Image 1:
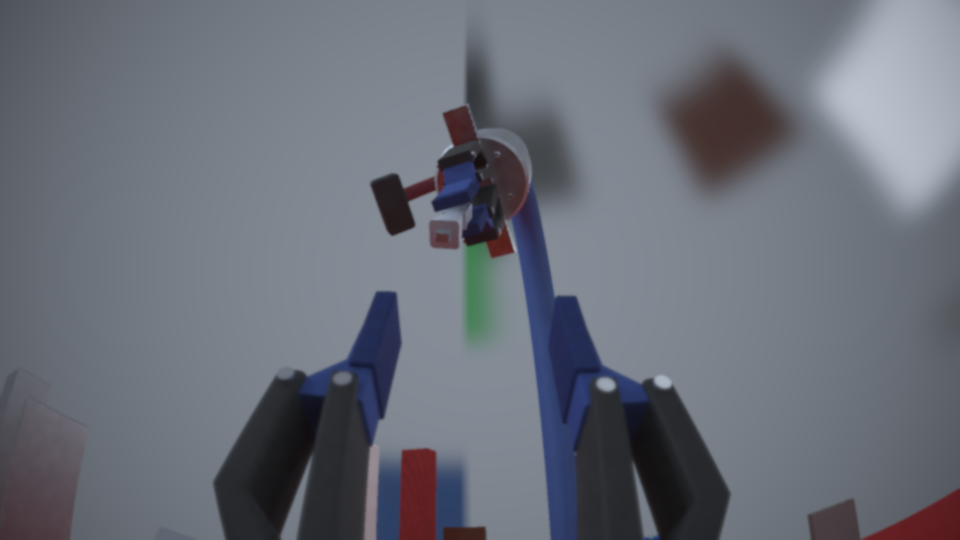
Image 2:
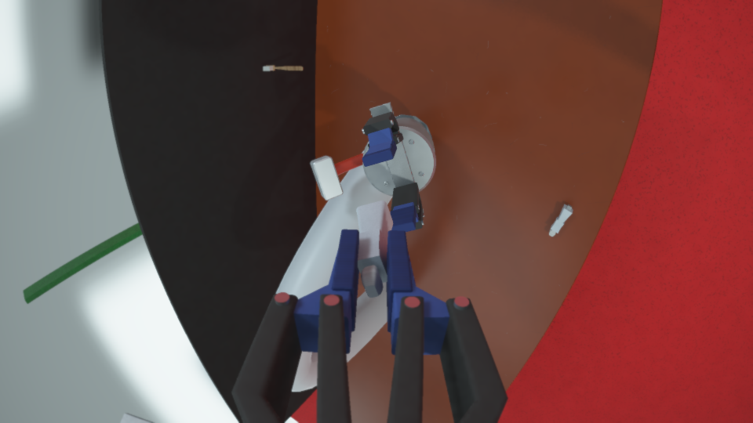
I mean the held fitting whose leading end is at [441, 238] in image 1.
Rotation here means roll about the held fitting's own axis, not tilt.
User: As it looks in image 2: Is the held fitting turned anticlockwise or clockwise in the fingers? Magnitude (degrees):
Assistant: anticlockwise, 18.5°
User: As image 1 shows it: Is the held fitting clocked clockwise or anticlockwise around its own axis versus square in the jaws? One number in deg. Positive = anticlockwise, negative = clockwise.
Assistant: -18.5
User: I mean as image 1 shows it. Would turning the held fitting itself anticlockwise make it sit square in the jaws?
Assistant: yes
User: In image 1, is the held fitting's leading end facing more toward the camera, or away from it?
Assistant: toward
